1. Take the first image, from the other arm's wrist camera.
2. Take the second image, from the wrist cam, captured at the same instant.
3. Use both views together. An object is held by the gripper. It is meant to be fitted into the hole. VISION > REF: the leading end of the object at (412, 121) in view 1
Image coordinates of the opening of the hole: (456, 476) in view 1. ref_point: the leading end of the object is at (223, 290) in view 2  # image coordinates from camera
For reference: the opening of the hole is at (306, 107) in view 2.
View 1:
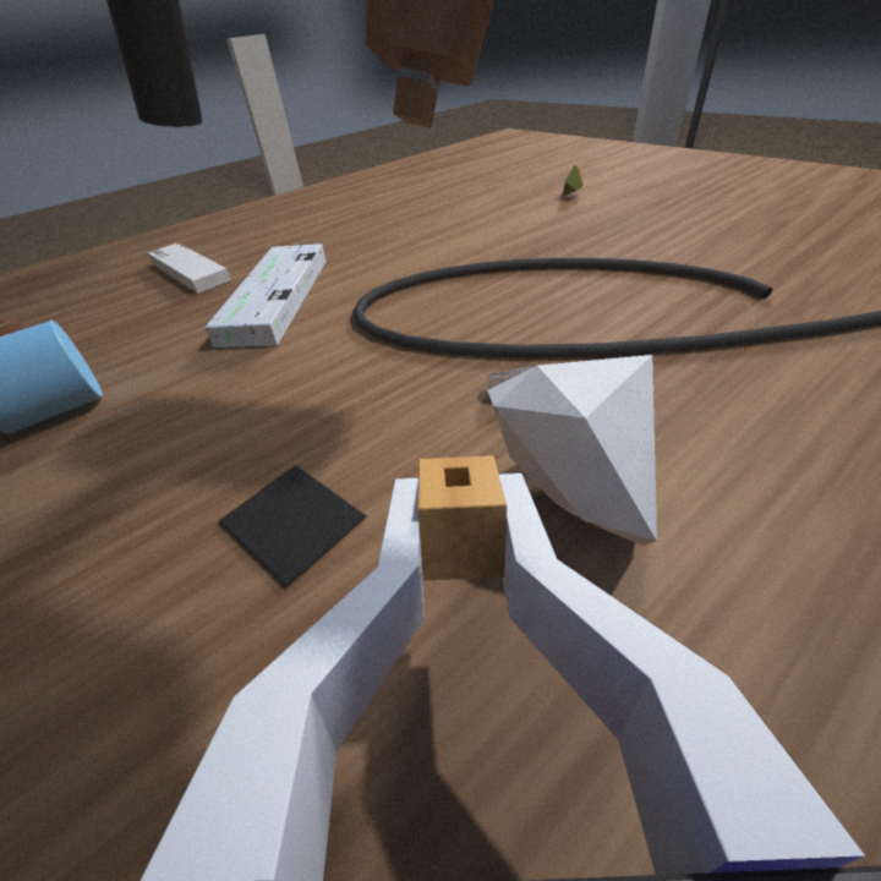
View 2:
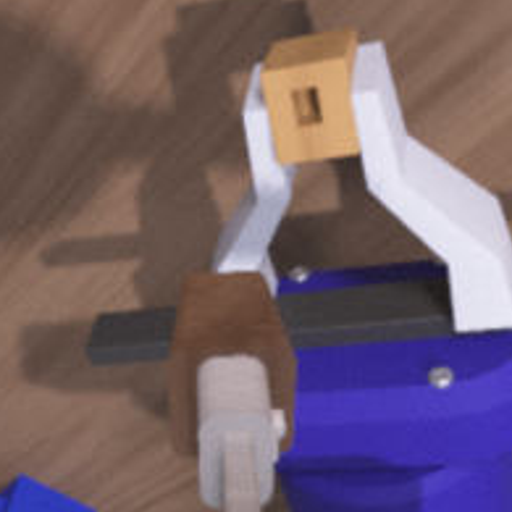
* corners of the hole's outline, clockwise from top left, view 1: (444, 467), (467, 466), (470, 485), (445, 486)
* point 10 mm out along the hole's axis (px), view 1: (455, 427)
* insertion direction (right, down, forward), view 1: [0.04, 0.89, 0.45]
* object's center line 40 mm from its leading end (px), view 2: (237, 471)
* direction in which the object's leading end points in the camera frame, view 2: [0.00, -0.63, 0.78]
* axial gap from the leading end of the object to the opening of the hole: 54.5 mm
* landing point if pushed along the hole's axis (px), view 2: (284, 132)
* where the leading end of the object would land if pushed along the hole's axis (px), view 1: (431, 488)
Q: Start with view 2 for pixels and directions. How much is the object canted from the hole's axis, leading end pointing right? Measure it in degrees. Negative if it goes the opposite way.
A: -12
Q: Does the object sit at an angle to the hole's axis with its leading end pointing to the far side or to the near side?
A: far side
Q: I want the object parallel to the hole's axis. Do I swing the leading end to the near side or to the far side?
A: near side
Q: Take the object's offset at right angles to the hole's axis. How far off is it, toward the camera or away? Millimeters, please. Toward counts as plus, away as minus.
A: -5.6 mm
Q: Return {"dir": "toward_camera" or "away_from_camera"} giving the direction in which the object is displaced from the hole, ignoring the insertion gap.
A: {"dir": "away_from_camera"}
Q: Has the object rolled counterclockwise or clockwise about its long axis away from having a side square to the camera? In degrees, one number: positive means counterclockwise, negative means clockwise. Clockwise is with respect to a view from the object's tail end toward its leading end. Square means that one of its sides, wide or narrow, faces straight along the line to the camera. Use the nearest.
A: -3
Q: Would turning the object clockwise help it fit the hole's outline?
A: No.
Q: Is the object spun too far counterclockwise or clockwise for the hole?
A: Clockwise
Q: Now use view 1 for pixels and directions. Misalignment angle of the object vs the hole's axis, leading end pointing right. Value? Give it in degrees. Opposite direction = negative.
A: -14
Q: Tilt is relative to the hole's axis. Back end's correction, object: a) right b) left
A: b
